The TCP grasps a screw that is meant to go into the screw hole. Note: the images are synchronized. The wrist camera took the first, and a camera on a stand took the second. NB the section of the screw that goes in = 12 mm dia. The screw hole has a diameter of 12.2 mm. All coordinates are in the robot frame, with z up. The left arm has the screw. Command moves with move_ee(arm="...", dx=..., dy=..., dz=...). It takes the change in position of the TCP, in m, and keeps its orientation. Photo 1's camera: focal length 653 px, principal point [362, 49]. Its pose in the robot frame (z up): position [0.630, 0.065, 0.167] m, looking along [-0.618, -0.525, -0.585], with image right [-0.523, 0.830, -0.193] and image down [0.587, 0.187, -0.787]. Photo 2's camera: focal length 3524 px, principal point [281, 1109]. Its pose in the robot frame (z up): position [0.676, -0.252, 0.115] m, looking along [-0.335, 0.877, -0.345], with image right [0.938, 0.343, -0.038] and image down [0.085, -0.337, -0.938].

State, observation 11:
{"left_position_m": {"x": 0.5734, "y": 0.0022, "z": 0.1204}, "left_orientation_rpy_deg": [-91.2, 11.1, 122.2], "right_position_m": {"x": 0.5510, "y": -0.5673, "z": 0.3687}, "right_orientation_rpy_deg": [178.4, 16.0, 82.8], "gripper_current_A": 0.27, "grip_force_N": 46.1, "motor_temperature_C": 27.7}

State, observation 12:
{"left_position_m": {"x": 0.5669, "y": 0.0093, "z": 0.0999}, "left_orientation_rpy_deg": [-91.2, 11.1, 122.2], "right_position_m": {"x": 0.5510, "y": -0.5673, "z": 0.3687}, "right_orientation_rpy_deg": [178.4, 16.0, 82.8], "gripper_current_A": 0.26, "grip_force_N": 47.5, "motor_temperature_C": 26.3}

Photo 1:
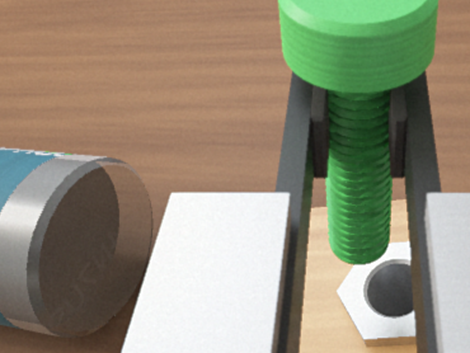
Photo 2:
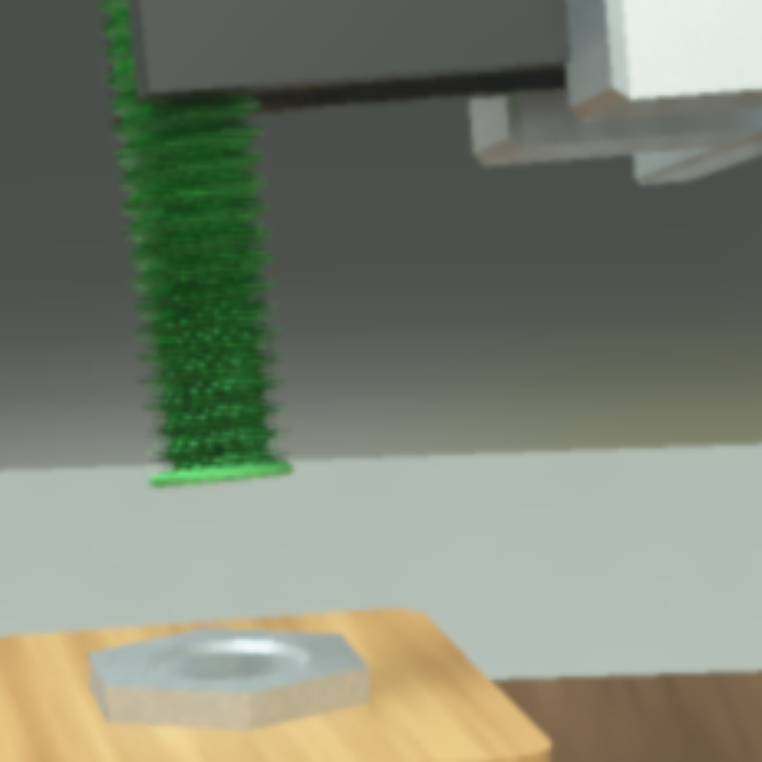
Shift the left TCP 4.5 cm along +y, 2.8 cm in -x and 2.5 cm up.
move_ee(arm="left", dx=-0.0280, dy=0.0450, dz=0.0250)

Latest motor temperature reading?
26.3 C
